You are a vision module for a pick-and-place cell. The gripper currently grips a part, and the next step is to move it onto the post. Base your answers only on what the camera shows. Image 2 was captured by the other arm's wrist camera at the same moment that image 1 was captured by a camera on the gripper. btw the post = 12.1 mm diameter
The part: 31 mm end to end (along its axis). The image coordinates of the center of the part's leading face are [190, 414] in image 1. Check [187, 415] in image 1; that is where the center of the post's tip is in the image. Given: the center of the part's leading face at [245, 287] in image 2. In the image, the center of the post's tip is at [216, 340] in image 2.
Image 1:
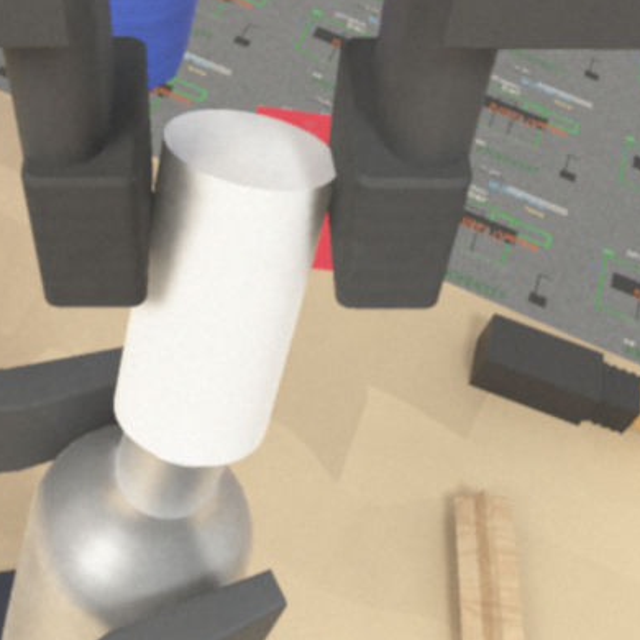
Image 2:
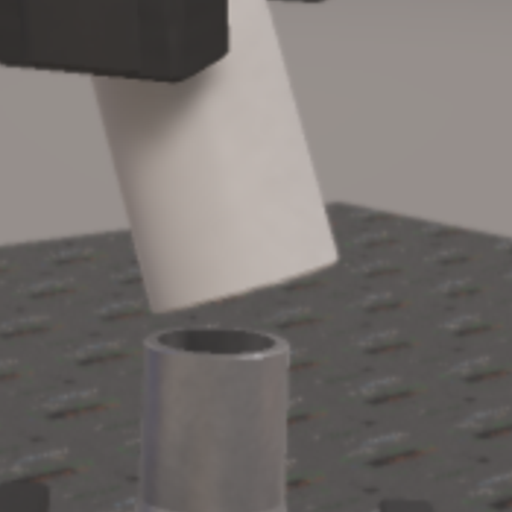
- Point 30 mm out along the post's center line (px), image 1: [258, 238]
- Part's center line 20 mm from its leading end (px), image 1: [227, 250]
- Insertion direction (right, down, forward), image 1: [-0.22, 0.63, 0.75]
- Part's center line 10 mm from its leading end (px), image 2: [213, 168]
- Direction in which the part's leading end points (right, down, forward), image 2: [0.26, 0.95, -0.15]
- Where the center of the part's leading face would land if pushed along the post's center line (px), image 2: [243, 346]
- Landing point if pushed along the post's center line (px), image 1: [180, 437]

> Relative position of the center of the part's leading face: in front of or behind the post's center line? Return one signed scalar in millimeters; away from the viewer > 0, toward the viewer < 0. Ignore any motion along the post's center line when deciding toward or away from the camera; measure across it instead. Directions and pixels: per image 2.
-2

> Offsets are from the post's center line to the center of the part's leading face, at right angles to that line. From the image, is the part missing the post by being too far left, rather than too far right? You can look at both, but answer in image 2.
No

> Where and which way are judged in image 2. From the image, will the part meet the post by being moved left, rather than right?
Yes

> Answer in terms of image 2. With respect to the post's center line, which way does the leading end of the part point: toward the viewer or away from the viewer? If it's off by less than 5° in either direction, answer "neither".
Toward

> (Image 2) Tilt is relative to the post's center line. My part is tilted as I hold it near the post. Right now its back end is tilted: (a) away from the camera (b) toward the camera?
a

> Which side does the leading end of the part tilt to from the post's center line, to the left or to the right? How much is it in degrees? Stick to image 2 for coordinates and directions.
Right, 17°

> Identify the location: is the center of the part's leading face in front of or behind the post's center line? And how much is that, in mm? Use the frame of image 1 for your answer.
In front, 3 mm

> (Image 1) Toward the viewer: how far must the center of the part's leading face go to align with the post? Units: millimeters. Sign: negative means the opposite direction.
-3
